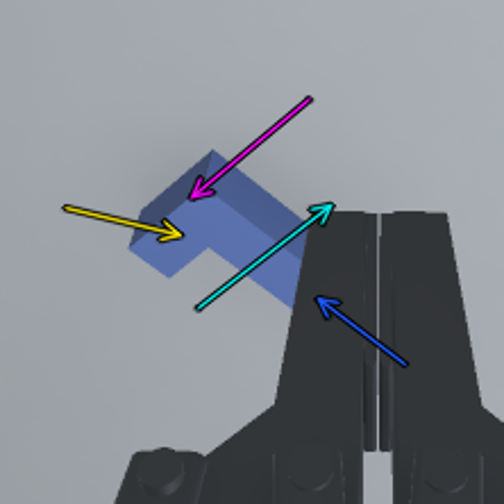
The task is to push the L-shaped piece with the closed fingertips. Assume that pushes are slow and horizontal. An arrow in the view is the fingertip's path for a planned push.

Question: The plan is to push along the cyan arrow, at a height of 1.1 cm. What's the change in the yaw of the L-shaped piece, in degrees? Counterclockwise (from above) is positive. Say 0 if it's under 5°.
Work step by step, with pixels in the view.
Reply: The push goes from [198, 308] to [330, 205].
In the view, it goes mostly right.
The center of mass is at [253, 242].
The push's line passes below the center of mass.
Pushing right, below the center of mass, turns it counterclockwise.
Answer: 46
